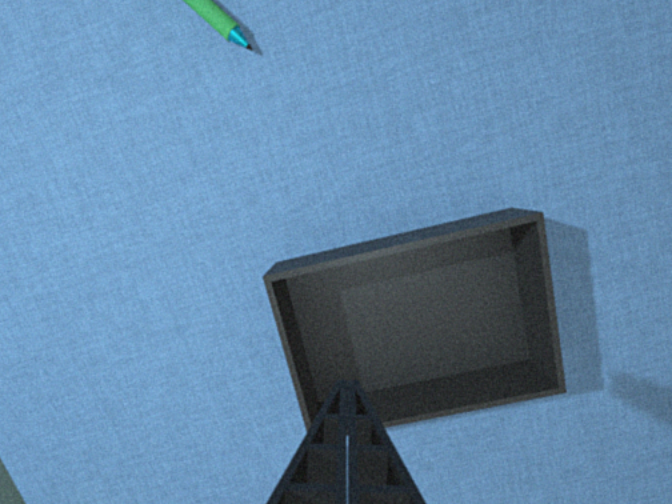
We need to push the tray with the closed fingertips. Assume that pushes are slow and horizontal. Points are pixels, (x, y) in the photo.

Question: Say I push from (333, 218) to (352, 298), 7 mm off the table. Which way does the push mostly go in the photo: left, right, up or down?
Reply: down

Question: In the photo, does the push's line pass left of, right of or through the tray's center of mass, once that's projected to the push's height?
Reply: Left of it

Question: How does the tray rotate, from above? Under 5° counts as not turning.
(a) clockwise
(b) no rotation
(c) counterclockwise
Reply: c
